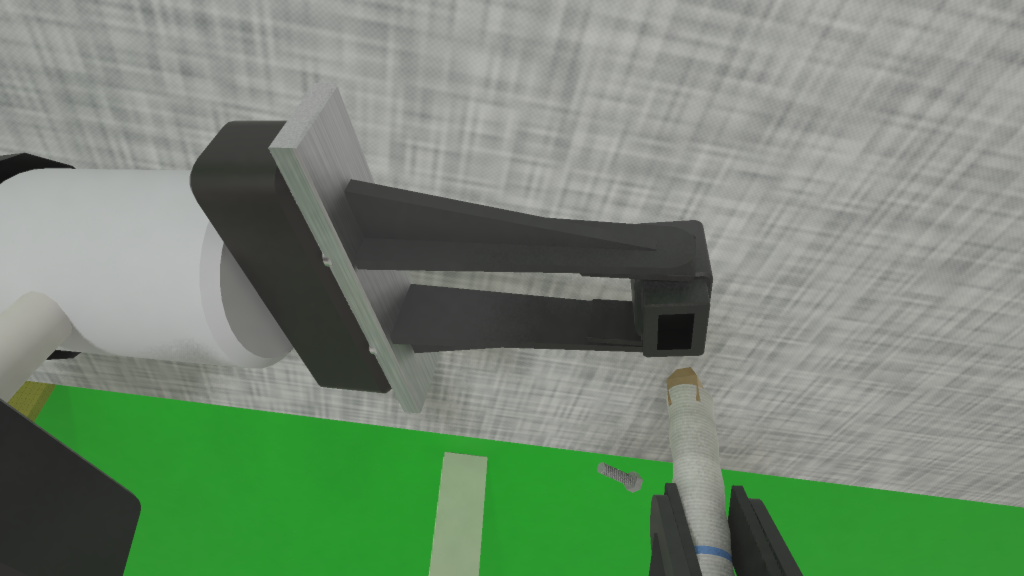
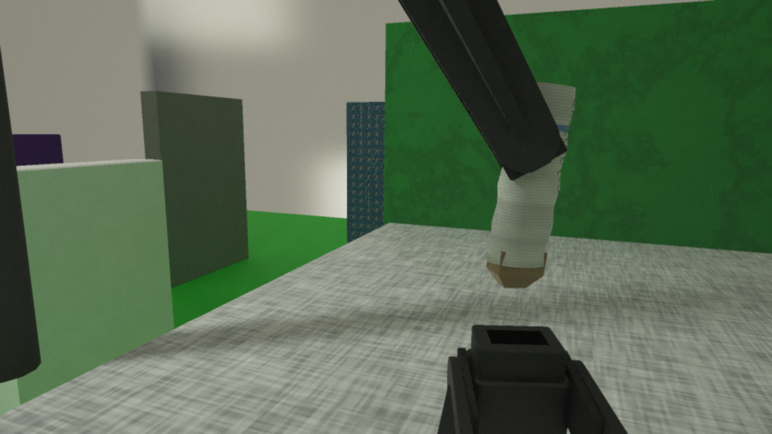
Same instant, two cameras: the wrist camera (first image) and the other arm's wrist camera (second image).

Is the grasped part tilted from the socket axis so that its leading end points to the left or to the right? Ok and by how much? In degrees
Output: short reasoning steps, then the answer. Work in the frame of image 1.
Leading end at [686, 374]
30 mm back along its center line: [702, 526]
If it were straight, that would be at [706, 520]
The difference has a component of 4.7 px to the left
At about 5.96 px/mm, that's 4.7 / 5.96 = 0.8 mm
Its back end leans asin(0.8 / 30) = 2° that way, so its leading end points to the right
=> right, 2°

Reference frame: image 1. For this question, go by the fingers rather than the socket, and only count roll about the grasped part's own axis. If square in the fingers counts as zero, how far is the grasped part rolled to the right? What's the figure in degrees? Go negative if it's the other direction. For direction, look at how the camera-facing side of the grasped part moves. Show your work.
Across its leading end, its midline runs from [680, 375] to [693, 372]
Square in the fingers, that would run from [679, 373] to [693, 374]
So it's rolled about 24° to the left
=> -24

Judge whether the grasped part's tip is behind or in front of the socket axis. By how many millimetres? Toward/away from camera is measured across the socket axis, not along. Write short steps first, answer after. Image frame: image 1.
Image 1: leading end at [686, 374], socket at [675, 332]
Image 2: leading end at [511, 285], socket at [516, 337]
Let g be the gap along the axis, d the offset away from image 1's camera, and s the offset to the right in image 1
s ≈ 1.3 mm
In image 1 it looks 8.6 mm out along the axis: 0.8 g + 0.6 d = 8.6
In image 2 it looks -1.8 mm across the axis (right is positive): 0.93 d - 0.36 s = -1.8
Solving: g = 11.8 mm, d = -1.4 mm
=> in front, 1.4 mm

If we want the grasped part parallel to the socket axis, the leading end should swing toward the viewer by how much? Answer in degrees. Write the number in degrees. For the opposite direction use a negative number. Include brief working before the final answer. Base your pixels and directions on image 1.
Leading end at [686, 374]
30 mm back along its center line: [702, 526]
If it were straight, that would be at [706, 520]
The difference has a component of 6.3 px away from the viewer
At about 2.25 px/mm, that's 6.3 / 2.25 = 2.8 mm
Its back end leans asin(2.8 / 30) = 5° that way, so its leading end points toward the viewer
=> -5

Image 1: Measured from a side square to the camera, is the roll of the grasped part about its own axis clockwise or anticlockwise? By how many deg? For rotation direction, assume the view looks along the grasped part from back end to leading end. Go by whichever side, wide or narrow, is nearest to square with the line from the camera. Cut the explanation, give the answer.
anticlockwise, 11°

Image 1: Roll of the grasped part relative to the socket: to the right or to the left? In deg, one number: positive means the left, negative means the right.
18

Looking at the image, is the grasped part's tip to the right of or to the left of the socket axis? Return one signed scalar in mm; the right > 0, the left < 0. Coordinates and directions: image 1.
1.3
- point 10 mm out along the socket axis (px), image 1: [680, 371]
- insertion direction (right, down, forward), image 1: [0.06, -0.75, 0.66]
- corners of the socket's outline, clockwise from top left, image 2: [486, 329], [540, 330], [549, 345], [491, 343]
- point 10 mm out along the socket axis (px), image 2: [519, 295]
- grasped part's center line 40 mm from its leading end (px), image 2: [542, 104]
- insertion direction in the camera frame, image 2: [-0.01, 0.98, 0.20]
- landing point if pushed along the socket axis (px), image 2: [508, 334]
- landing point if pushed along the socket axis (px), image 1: [680, 327]
